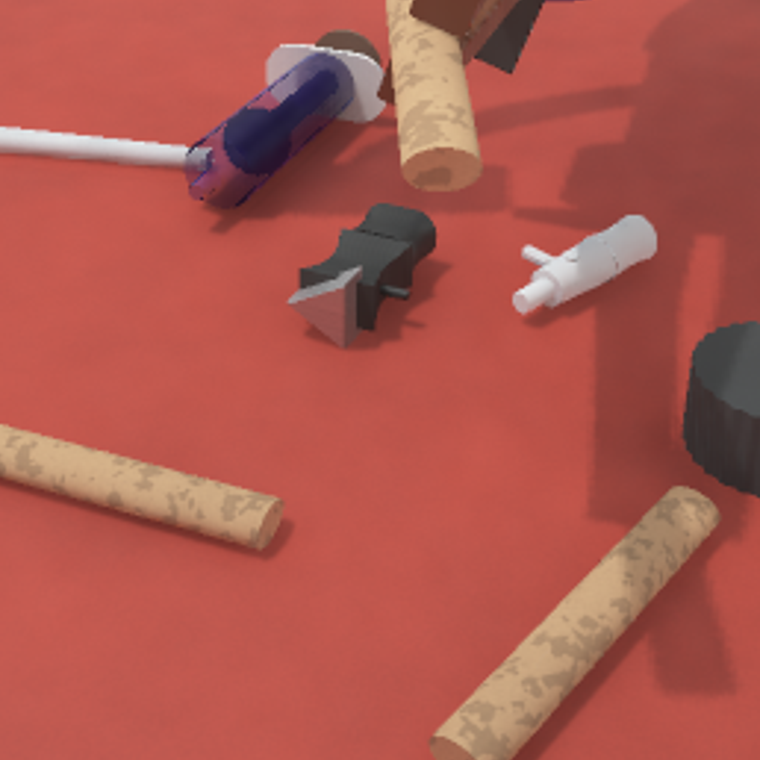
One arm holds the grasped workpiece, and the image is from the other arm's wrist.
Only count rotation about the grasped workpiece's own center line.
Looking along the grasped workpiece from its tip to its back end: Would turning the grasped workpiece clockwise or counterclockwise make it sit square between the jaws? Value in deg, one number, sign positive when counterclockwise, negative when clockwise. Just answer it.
-17

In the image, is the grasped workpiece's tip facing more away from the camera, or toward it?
Toward

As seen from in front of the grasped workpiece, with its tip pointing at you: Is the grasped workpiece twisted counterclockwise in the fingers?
Yes
